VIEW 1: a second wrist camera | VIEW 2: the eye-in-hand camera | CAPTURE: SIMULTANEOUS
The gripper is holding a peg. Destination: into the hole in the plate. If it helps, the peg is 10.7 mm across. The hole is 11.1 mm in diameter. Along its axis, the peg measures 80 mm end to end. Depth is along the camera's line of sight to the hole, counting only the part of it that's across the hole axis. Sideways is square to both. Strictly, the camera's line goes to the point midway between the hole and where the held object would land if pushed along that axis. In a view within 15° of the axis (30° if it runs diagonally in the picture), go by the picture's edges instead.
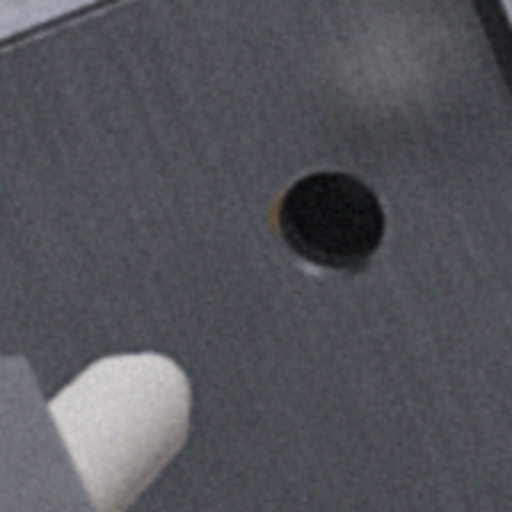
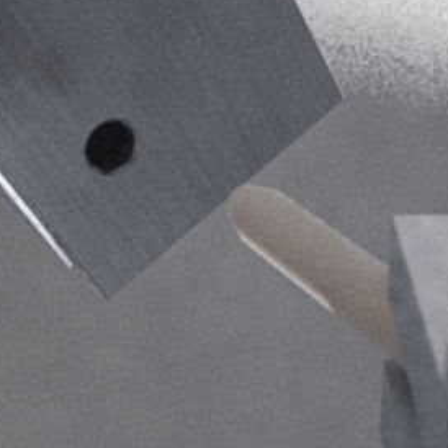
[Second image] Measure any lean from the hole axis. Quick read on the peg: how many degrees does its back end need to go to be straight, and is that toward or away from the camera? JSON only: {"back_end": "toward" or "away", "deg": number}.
{"back_end": "toward", "deg": 3}
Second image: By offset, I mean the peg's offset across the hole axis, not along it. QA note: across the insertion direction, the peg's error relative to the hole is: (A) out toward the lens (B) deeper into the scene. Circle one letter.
B
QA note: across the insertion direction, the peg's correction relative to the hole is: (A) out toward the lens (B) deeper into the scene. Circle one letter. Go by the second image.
A
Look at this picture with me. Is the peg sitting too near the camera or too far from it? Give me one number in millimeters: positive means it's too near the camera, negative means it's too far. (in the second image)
-2.1 mm
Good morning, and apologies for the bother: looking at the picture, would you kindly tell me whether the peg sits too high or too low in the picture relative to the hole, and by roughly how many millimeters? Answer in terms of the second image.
Too high, by 6.2 mm
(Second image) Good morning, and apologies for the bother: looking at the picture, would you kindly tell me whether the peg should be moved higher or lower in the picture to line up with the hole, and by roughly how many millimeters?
Lower, by 6.2 mm
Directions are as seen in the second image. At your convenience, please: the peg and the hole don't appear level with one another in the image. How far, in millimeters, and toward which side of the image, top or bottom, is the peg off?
Toward the top, 6.2 mm
